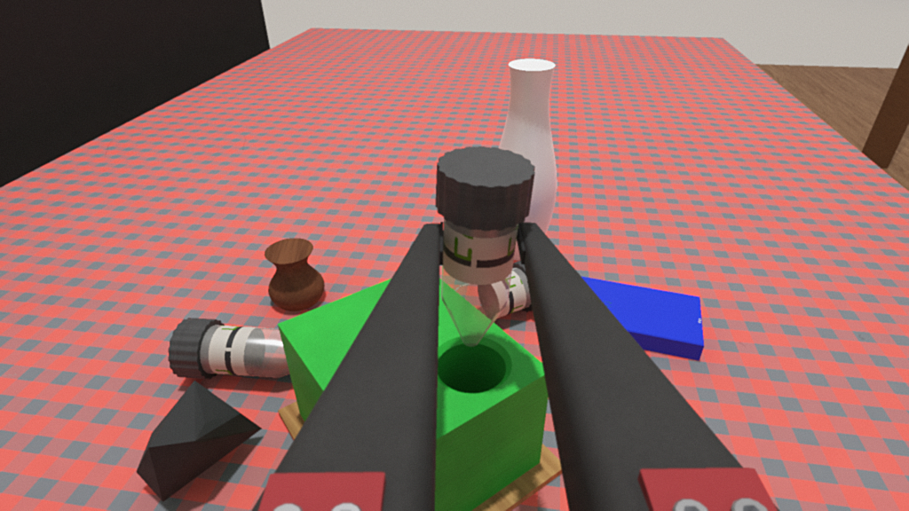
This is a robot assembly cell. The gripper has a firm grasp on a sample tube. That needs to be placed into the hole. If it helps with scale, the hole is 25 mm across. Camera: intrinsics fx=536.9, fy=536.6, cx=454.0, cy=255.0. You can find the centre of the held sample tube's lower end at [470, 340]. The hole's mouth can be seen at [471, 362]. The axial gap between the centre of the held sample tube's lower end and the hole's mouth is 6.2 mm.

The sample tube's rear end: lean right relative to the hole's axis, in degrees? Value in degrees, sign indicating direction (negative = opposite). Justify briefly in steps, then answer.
Leading end at [470, 340]
50 mm back along its center line: [481, 219]
If it were straight, that would be at [472, 219]
The difference has a component of 9.3 px right
At about 3.26 px/mm, that's 9.3 / 3.26 = 2.9 mm
Its rear end leans asin(2.9 / 50) = 3° that way, so its leading end points left
Final answer: 3
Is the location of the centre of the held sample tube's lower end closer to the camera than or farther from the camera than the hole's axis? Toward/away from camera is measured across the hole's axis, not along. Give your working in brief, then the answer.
Leading end at [470, 340], hole at [471, 362]
Gap along the axis ≈ 6.2 mm
Pushed straight in, it lands at [470, 353]
Its miss has a component of 9.2 px farther from the camera
Scale that way ≈ 1.97 px/mm
Offset = 9.2 / 1.97 = 4.7 mm
Final answer: farther
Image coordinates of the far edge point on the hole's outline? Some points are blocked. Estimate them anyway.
[471, 339]
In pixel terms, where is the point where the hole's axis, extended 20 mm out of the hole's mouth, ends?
[471, 319]
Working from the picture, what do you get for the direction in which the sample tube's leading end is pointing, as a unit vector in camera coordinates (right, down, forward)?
[-0.05, 0.83, 0.55]
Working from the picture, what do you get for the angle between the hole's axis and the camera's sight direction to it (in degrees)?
45 degrees
